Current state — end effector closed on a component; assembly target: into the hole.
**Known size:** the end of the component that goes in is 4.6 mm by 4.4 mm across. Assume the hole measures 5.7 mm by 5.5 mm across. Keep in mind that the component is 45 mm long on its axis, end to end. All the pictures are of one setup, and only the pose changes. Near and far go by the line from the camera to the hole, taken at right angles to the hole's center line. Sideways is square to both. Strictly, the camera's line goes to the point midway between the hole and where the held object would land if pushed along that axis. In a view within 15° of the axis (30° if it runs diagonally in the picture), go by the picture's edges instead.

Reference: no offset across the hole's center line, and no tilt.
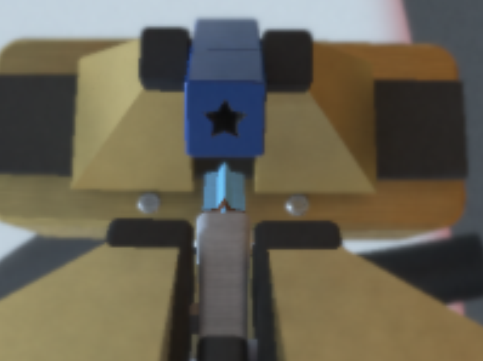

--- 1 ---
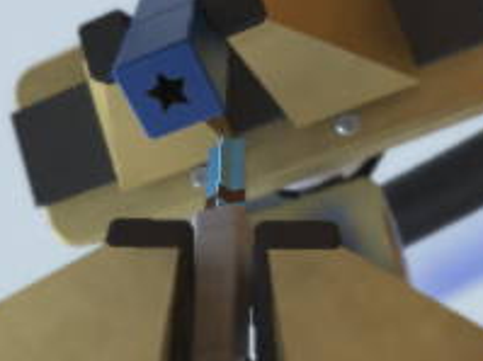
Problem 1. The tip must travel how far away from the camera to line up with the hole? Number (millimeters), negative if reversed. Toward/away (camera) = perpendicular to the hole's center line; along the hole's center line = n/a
-0.5
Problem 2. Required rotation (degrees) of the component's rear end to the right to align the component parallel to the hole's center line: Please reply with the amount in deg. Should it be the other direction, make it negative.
0
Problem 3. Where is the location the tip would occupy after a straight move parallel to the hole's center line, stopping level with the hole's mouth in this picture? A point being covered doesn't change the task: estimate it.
x=230, y=102

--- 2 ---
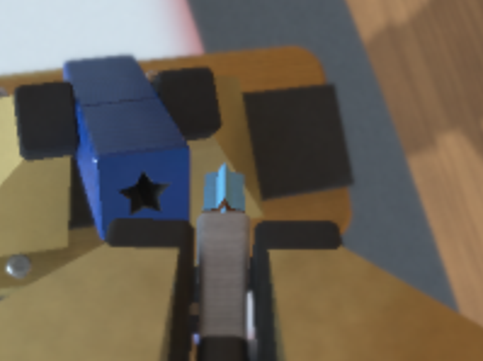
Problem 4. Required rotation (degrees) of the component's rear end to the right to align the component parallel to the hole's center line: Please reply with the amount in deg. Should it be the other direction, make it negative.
16
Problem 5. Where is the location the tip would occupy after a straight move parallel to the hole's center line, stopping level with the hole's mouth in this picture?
x=221, y=174

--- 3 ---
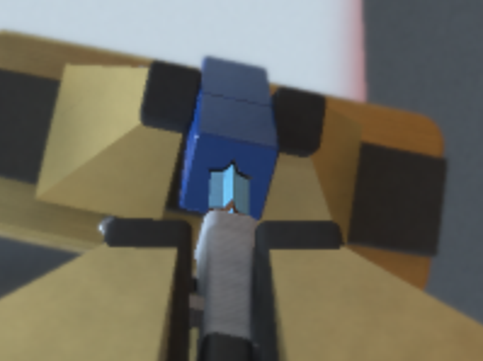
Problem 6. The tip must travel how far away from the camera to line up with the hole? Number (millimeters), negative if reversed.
4.7
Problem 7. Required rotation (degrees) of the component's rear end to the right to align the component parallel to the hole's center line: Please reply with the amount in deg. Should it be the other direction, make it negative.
1
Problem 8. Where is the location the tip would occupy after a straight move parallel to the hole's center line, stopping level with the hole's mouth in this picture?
x=228, y=148

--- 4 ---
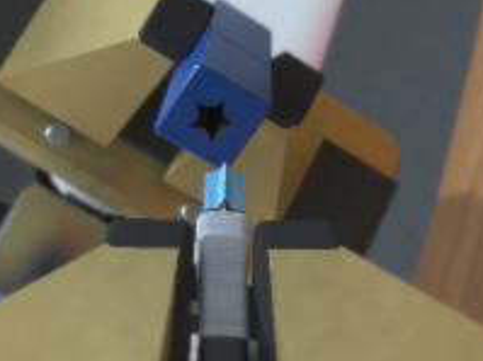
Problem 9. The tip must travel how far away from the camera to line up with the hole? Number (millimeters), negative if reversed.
-2.8
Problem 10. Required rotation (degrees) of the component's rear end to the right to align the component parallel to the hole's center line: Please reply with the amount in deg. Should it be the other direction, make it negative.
-3
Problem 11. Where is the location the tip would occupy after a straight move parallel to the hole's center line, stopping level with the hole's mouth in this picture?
x=228, y=141

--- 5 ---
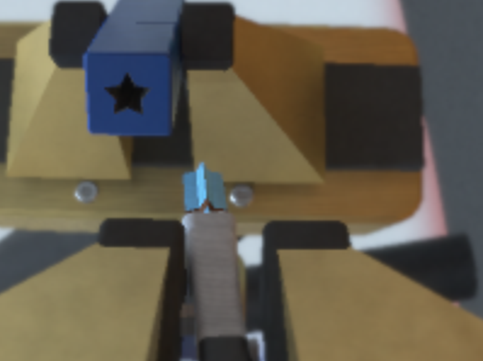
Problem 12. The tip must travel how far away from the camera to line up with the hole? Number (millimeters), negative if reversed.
-3.9
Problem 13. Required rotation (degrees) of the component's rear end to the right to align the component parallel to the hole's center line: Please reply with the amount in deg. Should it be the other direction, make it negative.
-5
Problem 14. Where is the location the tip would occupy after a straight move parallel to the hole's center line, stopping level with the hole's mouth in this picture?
x=205, y=138
